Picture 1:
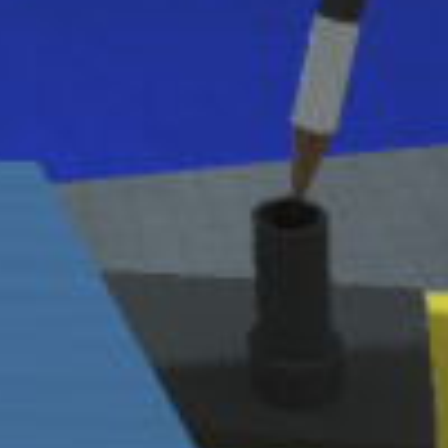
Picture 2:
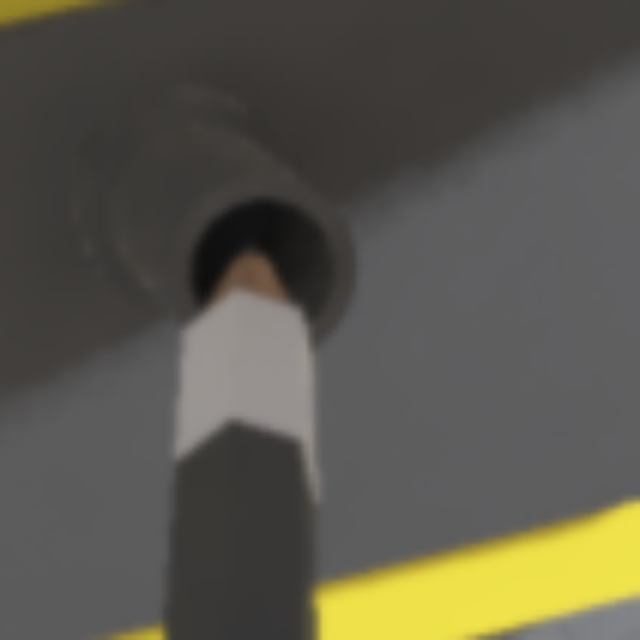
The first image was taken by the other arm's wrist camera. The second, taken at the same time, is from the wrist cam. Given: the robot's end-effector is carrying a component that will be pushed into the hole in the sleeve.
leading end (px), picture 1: (292, 219)
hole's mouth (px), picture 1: (289, 215)
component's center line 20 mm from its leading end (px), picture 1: (314, 121)
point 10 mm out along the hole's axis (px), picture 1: (288, 168)
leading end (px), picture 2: (251, 249)
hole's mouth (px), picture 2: (262, 271)
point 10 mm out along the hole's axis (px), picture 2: (290, 297)
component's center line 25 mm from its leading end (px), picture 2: (248, 383)
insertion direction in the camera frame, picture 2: [-0.19, -0.28, 0.94]
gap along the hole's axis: 0.3 mm
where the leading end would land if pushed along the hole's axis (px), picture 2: (250, 248)
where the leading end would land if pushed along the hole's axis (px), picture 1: (292, 221)
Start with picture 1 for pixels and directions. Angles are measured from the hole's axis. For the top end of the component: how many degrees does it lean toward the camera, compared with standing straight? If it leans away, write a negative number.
-7°
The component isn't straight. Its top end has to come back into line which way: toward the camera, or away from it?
toward
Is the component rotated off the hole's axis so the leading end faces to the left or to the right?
left
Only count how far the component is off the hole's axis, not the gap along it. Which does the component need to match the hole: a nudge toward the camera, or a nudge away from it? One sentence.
It needs a nudge away from the camera.
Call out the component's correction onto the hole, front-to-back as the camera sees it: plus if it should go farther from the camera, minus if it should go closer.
+1.9 mm
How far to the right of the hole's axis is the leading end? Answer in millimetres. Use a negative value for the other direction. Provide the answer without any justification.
0.4
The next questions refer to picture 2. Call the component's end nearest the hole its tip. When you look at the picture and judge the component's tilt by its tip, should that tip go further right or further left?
The tip should go further left.
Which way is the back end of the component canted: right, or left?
It's canted left.
